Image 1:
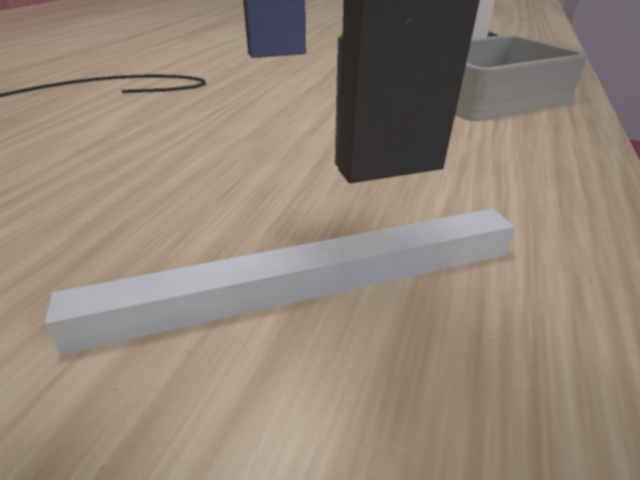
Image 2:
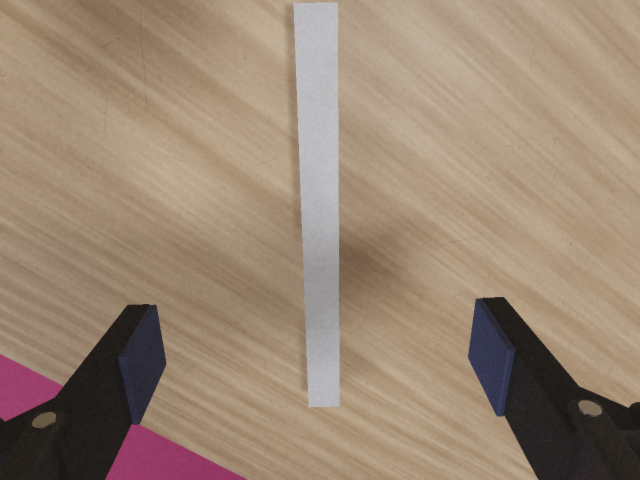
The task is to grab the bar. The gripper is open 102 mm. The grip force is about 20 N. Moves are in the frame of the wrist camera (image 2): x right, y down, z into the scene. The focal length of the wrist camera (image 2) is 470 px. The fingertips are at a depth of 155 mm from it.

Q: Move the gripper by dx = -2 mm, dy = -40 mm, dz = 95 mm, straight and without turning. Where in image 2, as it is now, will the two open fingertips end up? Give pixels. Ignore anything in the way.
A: (219, 222) and (410, 219)

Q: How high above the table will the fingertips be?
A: -19 mm

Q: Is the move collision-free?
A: No.

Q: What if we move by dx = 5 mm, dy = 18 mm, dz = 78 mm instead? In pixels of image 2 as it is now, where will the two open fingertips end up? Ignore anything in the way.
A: (225, 339) and (431, 335)

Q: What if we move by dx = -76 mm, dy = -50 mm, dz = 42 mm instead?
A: (14, 196) and (258, 192)

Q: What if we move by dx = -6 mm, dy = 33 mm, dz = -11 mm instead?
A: (131, 448) and (463, 441)

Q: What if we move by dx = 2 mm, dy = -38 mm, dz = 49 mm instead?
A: (205, 225) and (439, 220)
